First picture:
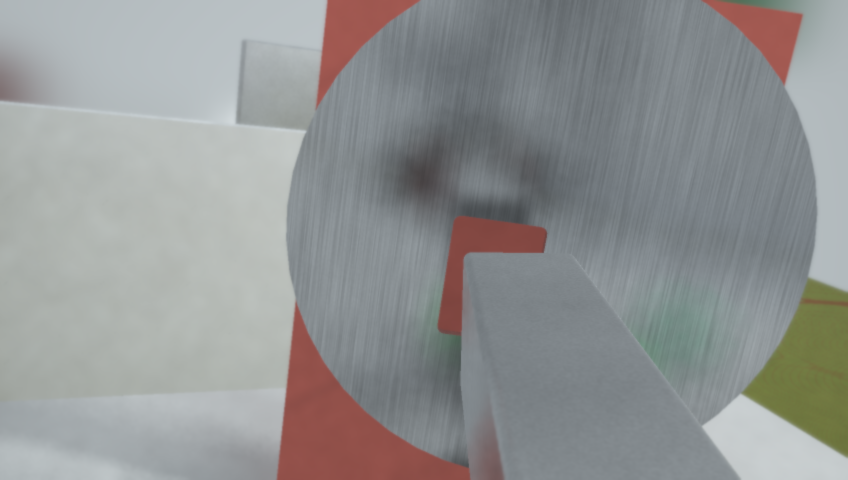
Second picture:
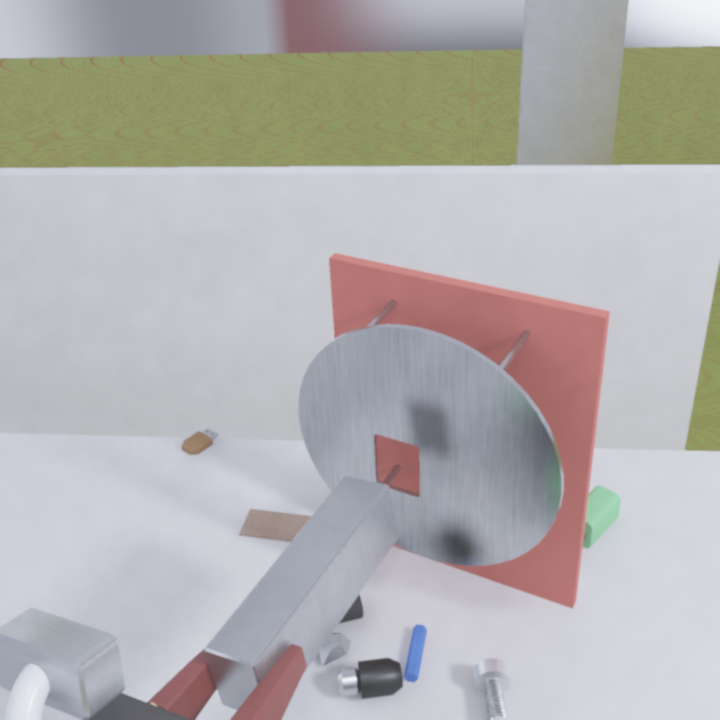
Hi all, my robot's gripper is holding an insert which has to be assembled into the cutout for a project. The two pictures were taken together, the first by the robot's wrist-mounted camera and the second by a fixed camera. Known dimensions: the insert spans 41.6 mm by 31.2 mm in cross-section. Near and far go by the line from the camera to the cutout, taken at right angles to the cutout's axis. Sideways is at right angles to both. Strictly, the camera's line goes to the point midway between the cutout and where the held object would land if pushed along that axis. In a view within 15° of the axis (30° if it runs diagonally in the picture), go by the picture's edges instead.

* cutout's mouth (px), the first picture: [491, 281]
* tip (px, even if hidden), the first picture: [516, 322]
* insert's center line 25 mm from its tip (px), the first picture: [528, 357]
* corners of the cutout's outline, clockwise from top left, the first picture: [454, 214], [548, 228], [526, 344], [436, 332]
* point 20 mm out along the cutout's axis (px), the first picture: [496, 300]
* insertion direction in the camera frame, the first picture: [0.00, -0.24, 0.97]
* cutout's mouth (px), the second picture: [397, 466]
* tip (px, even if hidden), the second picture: [371, 506]
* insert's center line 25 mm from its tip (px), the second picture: [351, 533]
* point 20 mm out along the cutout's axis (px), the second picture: [382, 485]
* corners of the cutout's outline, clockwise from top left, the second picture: [373, 433], [419, 446], [420, 498], [376, 484]
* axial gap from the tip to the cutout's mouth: 4.1 cm
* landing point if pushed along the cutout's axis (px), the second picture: [402, 466]
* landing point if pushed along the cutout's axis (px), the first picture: [501, 279]
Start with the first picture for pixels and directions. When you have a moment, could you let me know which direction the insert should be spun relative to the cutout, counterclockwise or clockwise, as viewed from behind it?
Clockwise
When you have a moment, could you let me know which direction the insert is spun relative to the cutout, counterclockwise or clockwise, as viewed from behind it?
Counterclockwise
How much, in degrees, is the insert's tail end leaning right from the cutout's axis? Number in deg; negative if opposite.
0
